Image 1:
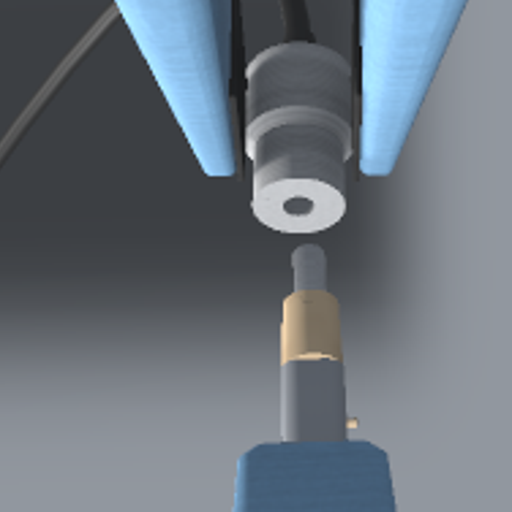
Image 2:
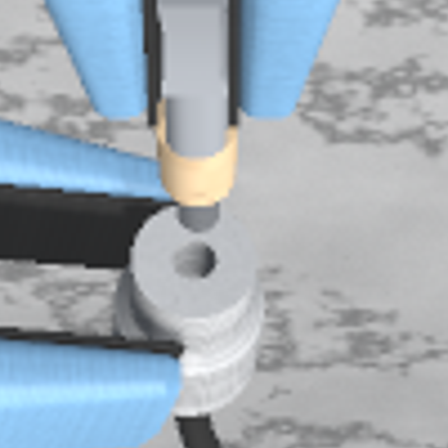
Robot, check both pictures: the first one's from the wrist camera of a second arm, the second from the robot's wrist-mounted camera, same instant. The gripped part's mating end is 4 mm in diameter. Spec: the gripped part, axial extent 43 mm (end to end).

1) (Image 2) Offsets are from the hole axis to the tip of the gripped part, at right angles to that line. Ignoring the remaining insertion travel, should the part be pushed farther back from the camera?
No.

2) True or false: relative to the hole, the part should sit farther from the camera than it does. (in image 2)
False

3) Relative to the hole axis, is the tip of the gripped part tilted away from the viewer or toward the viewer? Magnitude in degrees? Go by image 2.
1.2° toward

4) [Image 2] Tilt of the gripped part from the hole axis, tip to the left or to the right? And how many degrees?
3.3° right

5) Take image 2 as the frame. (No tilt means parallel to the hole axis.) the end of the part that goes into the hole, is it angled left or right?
right
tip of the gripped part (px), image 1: x=308, y=253
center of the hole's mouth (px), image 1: x=298, y=206
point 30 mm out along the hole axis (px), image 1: x=298, y=409
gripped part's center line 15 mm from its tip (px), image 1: x=312, y=350
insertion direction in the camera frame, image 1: [-0.01, -0.80, 0.61]
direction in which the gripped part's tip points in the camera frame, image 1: [-0.04, -0.76, 0.65]
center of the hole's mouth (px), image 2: x=194, y=259
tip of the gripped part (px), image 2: x=198, y=214
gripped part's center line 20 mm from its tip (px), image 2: x=196, y=108
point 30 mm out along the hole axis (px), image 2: x=209, y=114
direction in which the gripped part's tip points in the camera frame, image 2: [0.01, 0.50, 0.87]
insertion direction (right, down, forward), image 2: [-0.05, 0.48, 0.88]
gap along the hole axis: 7 mm
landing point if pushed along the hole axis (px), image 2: x=194, y=247
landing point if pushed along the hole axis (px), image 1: x=308, y=206

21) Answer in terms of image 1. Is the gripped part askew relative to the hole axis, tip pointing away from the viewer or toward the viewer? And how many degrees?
3.2° away

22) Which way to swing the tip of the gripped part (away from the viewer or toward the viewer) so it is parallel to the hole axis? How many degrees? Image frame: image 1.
3.2° toward

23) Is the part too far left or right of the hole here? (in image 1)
right
